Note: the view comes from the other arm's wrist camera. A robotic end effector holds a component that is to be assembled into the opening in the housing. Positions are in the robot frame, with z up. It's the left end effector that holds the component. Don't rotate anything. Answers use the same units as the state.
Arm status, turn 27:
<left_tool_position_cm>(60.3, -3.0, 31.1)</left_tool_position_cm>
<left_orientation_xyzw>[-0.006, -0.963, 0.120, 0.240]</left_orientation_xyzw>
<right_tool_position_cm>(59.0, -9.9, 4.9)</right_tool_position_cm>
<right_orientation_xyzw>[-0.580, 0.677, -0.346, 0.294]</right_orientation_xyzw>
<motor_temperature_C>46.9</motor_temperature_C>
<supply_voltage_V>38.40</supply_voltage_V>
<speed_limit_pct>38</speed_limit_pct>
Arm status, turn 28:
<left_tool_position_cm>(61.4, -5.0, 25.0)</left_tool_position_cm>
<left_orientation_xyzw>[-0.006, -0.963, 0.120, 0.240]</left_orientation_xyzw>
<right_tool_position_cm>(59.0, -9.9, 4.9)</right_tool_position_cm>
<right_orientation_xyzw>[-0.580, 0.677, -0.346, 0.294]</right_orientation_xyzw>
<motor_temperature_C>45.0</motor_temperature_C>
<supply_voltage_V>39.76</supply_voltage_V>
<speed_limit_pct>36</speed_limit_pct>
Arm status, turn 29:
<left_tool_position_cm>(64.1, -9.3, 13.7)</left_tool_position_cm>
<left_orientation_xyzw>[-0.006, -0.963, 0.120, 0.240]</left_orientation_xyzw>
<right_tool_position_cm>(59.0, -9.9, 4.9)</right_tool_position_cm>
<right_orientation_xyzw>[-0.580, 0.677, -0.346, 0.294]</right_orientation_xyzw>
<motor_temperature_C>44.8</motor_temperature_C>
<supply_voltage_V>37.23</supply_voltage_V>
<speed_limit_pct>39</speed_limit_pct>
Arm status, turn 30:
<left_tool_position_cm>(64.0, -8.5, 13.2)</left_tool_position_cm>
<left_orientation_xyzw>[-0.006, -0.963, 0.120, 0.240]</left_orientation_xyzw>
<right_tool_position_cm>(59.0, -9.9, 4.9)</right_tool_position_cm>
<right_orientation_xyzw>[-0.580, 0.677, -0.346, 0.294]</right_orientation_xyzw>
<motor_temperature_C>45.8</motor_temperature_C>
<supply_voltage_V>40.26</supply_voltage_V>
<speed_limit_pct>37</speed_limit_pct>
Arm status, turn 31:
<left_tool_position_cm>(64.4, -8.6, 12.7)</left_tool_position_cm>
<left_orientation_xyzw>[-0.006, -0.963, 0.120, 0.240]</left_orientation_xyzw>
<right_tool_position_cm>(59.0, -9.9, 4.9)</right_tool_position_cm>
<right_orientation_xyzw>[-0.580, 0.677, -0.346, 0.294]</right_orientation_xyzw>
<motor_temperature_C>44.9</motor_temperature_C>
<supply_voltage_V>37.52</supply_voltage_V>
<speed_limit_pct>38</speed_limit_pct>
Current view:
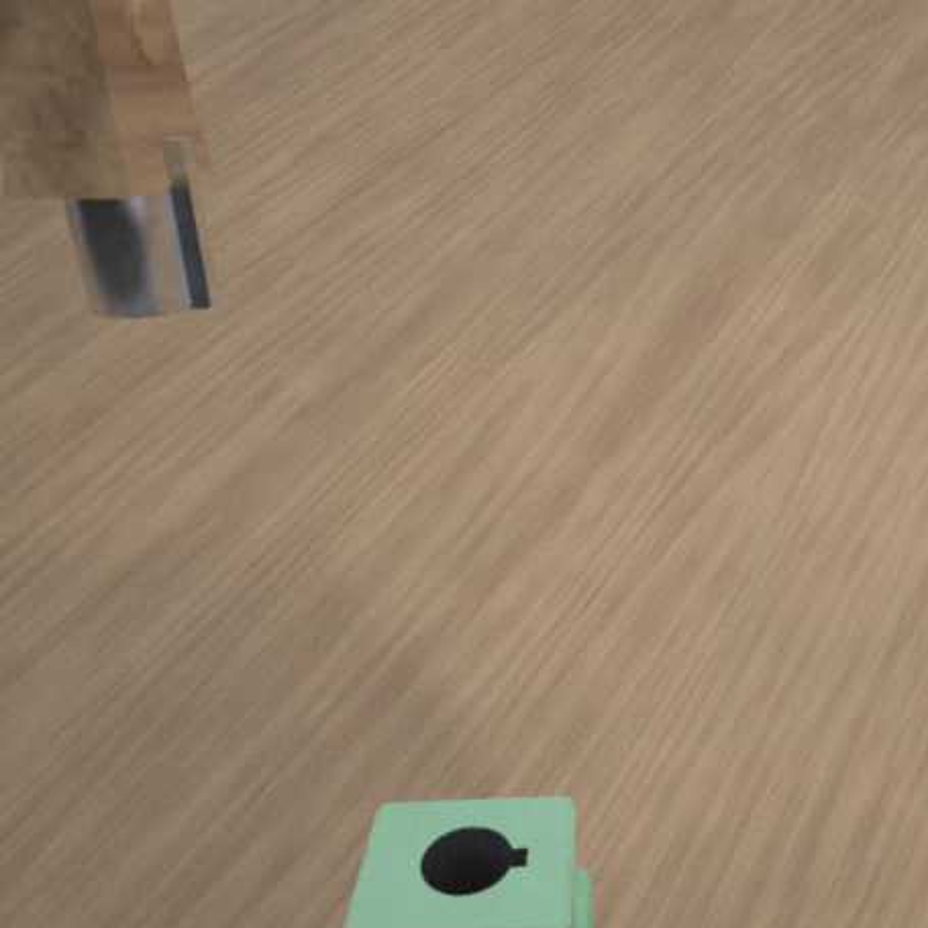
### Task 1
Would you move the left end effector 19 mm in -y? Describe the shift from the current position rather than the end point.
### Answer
(0.0, -1.9, 0.0)
